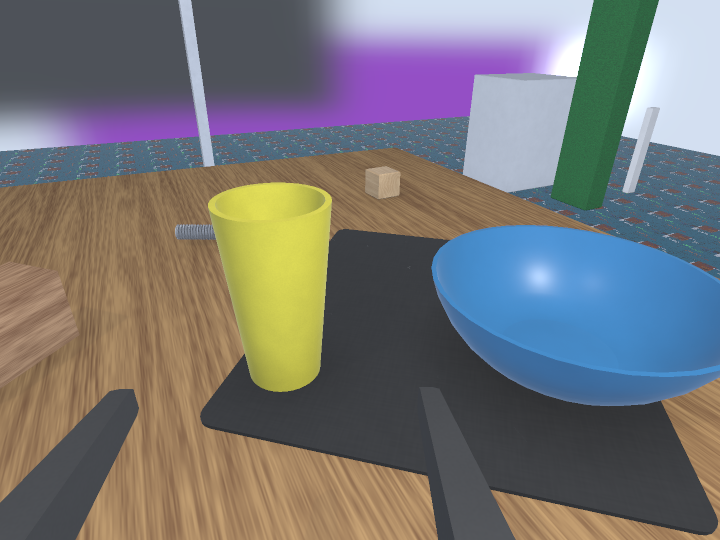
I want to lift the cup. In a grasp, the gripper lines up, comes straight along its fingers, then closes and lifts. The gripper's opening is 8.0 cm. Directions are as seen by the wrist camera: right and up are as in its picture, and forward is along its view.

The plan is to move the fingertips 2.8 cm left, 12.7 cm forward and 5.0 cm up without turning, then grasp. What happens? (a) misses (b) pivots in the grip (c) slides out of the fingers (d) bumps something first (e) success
e

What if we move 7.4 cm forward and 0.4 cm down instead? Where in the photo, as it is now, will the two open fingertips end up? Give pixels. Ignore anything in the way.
[219, 359] and [396, 358]

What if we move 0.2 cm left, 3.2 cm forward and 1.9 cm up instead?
[176, 319] and [401, 318]

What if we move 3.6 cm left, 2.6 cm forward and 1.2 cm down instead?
[68, 411] and [303, 409]

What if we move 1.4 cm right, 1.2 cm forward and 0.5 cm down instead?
[201, 404] and [458, 402]

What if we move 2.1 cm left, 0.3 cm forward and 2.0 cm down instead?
[69, 465] and [344, 462]

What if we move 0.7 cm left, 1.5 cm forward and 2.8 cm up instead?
[137, 297] and [390, 296]

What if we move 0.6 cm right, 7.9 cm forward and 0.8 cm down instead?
[236, 365] and [409, 364]
